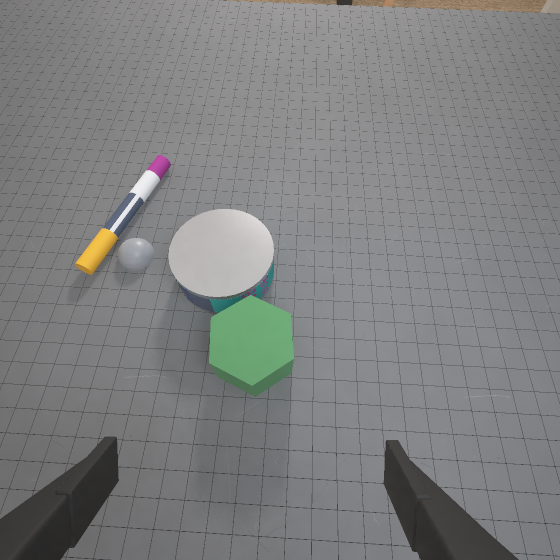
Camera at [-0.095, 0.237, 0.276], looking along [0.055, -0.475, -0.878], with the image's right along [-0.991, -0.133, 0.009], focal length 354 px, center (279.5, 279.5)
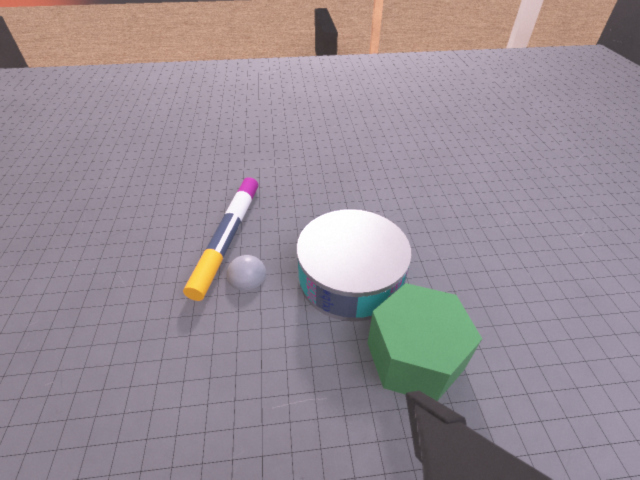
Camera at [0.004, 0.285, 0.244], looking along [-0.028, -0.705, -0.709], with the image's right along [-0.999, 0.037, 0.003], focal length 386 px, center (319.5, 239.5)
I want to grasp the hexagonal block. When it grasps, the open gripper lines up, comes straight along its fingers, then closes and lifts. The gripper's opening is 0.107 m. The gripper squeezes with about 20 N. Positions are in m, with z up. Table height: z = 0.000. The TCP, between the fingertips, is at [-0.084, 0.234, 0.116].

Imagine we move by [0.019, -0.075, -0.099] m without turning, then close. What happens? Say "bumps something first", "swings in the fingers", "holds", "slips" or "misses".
holds

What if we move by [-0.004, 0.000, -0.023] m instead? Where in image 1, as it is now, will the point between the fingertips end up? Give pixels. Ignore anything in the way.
[263, 463]

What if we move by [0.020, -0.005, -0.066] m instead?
[225, 448]
